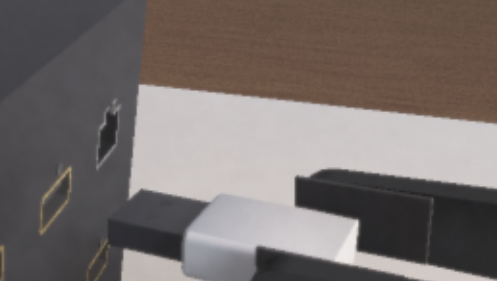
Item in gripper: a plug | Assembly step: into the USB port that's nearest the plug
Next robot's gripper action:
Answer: Tilt the plug's back end 10° away from the camera, pivoting on its tip. Then slide it straight in.

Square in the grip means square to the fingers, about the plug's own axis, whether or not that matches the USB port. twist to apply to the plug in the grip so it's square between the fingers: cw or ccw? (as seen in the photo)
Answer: ccw

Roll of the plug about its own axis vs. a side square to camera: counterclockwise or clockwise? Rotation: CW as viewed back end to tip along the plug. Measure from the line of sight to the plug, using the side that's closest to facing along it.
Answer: Counterclockwise

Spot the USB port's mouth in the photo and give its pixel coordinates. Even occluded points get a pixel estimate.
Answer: (55, 199)

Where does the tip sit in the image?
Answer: (124, 215)

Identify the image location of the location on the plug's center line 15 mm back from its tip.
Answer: (221, 237)

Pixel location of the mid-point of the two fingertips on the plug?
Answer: (277, 241)

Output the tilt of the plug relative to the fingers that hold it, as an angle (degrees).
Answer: 1°

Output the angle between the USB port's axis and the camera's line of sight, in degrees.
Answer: 74°

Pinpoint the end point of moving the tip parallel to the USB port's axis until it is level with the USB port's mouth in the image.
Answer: (55, 201)

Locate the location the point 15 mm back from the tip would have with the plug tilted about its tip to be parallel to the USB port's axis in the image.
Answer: (225, 237)
